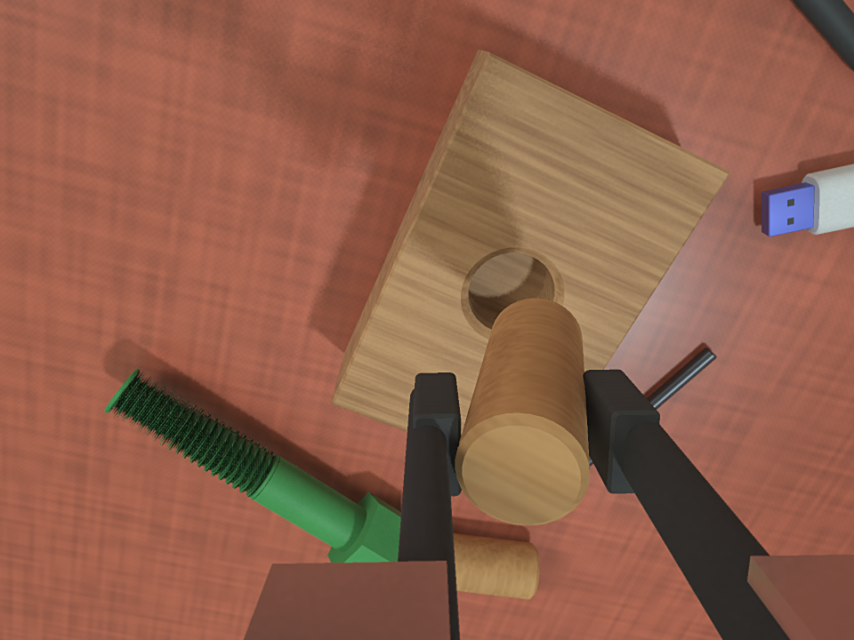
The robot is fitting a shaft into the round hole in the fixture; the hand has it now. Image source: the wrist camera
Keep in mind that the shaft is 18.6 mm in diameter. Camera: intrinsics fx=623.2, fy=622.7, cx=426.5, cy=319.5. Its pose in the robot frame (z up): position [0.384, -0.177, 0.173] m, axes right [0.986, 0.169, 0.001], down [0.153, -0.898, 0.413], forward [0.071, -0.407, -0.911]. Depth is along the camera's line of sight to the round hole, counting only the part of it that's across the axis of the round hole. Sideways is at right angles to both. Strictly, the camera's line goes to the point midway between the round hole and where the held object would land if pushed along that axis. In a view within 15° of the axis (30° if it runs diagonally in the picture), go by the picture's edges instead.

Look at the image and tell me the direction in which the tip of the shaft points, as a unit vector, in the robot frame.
[0.21, 0.00, -0.98]
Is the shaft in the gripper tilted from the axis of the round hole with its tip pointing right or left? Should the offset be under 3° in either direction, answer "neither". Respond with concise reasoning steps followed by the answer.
Tip at (536, 338)
30 mm back along its center line: (527, 411)
If it were straight, that would be at (565, 419)
The difference has a component of 33.1 px left
At about 6.19 px/mm, that's 33.1 / 6.19 = 5.3 mm
Its back end leans asin(5.3 / 30) = 10° that way, so its tip points right
Answer: Right
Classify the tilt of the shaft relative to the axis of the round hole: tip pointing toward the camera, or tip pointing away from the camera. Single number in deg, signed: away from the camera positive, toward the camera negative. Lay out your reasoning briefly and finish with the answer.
Tip at (536, 338)
30 mm back along its center line: (527, 411)
If it were straight, that would be at (565, 419)
The difference has a component of 16.7 px toward the camera
At about 5.15 px/mm, that's 16.7 / 5.15 = 3.2 mm
Its back end leans asin(3.2 / 30) = 6° that way, so its tip points away from the camera
Answer: +6
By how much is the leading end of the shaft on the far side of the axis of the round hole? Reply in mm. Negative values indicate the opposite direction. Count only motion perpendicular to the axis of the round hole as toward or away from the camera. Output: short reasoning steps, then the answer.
Tip at (536, 338), round hole at (512, 297)
Gap along the axis ≈ 26.9 mm
Pushed straight in, it lands at (518, 290)
Its miss has a component of 4.3 px toward the camera
Scale that way ≈ 3.72 px/mm
Offset = 4.3 / 3.72 = 1.2 mm
Answer: -1.2
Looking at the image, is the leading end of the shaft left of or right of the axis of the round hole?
Right
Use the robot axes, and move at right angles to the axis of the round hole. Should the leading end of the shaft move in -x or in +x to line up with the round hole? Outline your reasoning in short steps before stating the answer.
Move right ≈ -2.0 mm, along [0.86, 0.51, 0.00]
Move away from the camera ≈ 1.2 mm, along [0.51, -0.86, 0.00]
x: -2.0 × 0.86 + 1.2 × 0.51 = -1.1 mm
Answer: -x
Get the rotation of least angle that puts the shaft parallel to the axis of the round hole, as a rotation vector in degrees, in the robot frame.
[0, 12, 0]
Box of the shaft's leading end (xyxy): [497, 302, 575, 373]
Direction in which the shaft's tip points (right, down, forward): [0.20, -0.37, 0.91]
